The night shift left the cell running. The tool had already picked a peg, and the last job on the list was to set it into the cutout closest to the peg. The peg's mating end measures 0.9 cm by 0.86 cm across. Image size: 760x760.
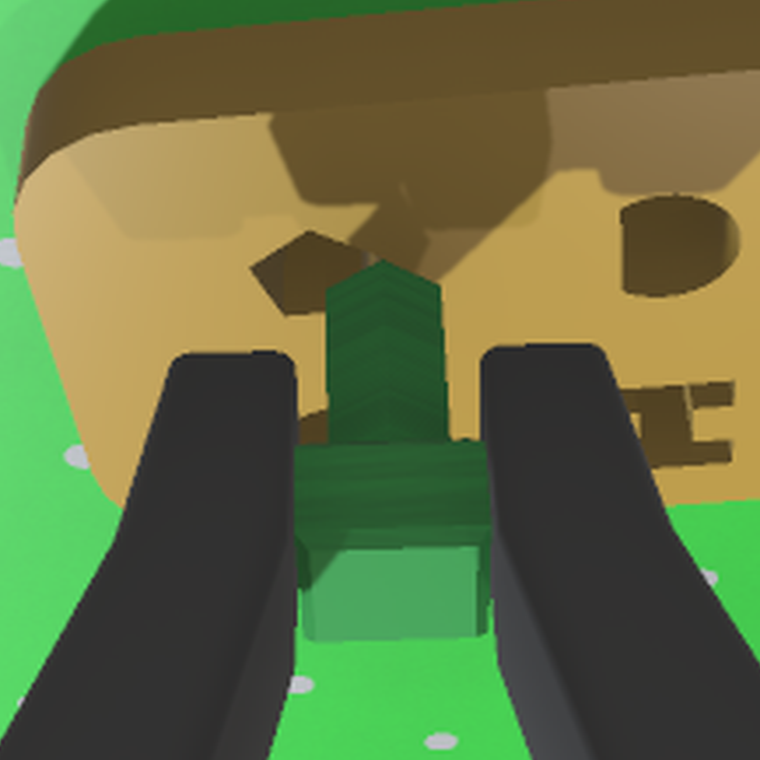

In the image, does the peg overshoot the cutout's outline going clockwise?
Yes.

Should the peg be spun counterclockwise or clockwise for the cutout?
Counterclockwise

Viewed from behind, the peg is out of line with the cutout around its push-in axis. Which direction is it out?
Clockwise

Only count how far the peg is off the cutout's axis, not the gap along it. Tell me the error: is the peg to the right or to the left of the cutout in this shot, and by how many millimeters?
To the right, 5 millimeters
